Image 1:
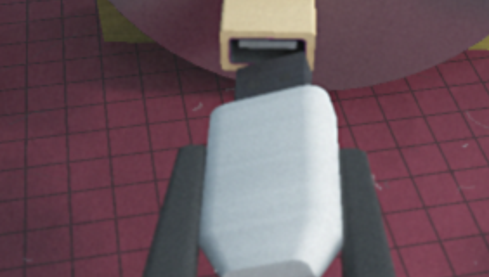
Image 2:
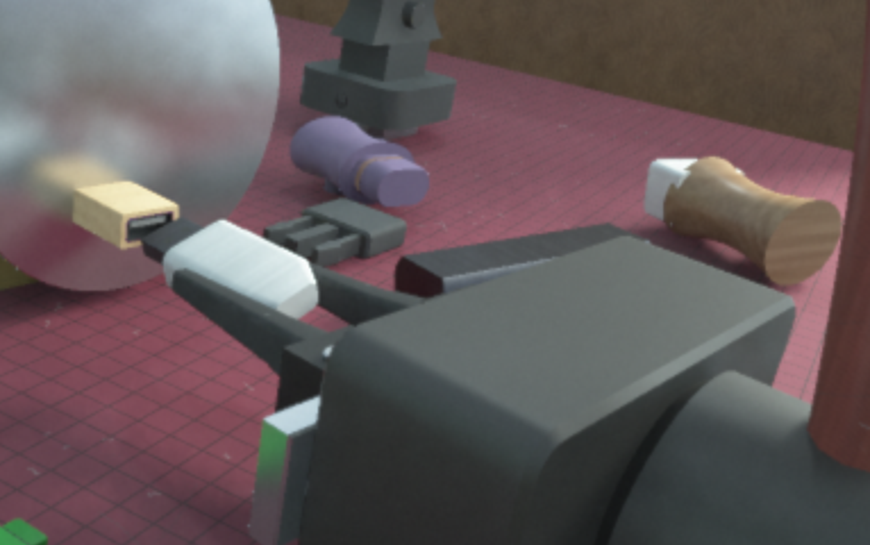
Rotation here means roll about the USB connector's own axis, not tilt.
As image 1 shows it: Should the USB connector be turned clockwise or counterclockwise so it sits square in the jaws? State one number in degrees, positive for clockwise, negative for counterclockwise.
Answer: 19

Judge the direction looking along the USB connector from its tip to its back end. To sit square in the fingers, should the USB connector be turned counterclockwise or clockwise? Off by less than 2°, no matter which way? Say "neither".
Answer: counterclockwise

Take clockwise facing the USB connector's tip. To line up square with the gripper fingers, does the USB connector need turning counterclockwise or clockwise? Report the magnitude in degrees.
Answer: counterclockwise, 19°

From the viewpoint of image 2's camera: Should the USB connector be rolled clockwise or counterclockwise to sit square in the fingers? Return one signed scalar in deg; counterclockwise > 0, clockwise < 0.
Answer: -19
